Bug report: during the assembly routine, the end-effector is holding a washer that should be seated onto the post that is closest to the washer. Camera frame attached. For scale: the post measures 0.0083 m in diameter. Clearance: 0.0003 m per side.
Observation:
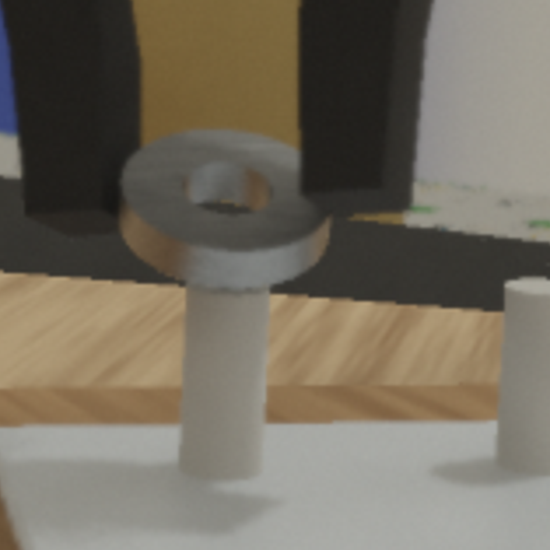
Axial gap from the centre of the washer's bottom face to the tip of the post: 6.0 mm
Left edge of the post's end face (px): [186, 284]
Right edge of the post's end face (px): [270, 288]
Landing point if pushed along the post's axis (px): [220, 286]
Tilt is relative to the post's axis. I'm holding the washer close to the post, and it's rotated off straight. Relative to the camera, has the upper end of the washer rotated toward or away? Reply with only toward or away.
toward
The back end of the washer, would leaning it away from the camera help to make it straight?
Yes
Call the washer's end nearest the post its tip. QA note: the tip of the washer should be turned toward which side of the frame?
Right
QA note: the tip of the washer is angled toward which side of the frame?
Left
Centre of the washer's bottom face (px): [223, 226]
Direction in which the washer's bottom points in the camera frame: [-0.10, 0.84, 0.54]
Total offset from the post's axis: 0.7 mm
